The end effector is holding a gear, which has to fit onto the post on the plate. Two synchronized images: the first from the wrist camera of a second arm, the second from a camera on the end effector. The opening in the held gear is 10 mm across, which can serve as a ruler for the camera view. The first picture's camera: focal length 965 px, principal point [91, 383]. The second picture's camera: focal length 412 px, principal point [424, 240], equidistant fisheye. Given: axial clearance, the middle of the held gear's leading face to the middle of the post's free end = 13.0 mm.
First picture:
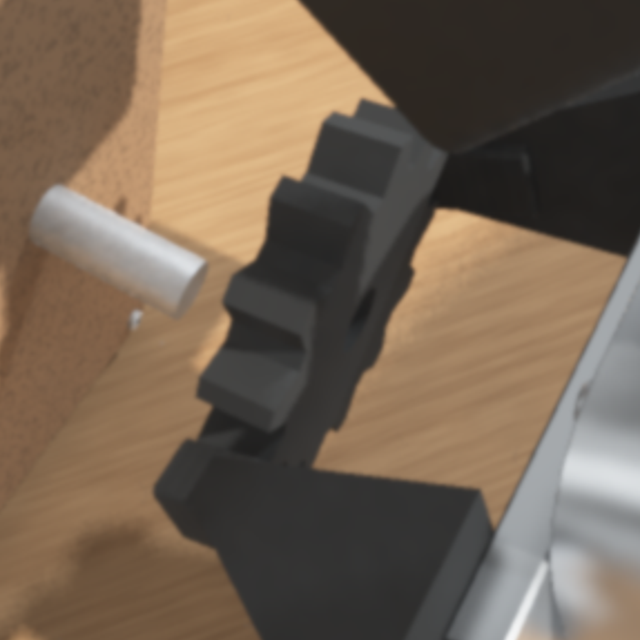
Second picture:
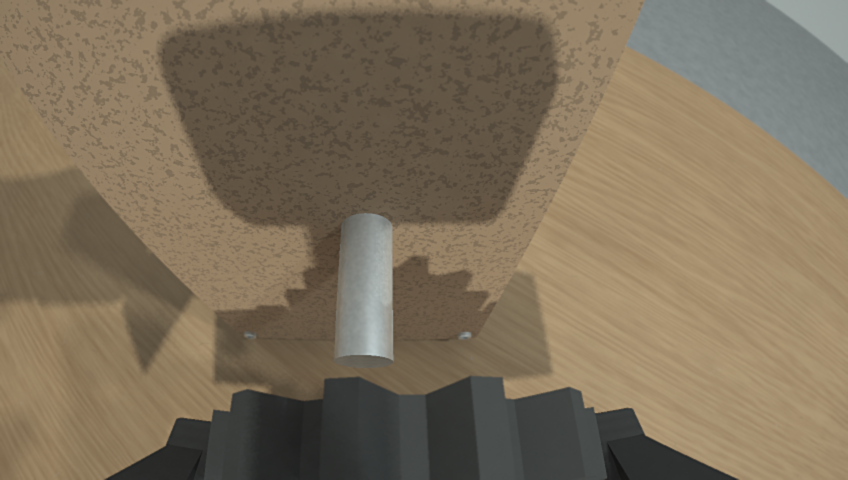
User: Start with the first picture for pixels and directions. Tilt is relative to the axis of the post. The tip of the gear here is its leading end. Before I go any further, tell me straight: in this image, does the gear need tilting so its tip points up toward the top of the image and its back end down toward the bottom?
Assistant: Yes
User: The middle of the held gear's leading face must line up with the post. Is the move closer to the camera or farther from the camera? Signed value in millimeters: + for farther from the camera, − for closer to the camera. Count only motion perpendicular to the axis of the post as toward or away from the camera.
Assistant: -1.6
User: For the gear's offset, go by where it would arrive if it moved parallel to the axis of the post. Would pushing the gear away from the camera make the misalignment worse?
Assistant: Yes
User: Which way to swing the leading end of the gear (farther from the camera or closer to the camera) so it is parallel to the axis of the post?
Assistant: Closer
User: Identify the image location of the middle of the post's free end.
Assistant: [192, 291]
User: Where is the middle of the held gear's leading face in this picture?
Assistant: [292, 293]
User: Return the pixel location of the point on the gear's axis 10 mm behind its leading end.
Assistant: [356, 319]
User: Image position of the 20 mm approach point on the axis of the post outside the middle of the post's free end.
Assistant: [312, 355]
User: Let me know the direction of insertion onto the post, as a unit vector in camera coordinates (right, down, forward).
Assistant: [-0.84, -0.48, 0.26]
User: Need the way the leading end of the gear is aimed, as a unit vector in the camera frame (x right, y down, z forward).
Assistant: [-0.82, -0.40, 0.40]
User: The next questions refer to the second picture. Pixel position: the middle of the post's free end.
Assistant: [363, 361]
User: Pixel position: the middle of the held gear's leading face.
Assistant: [404, 439]
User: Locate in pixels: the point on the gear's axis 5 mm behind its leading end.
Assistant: [405, 470]
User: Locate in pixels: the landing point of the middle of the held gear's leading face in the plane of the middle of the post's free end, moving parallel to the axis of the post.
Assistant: [402, 358]
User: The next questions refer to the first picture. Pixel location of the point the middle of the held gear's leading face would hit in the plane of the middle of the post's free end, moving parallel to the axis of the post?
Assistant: [214, 253]
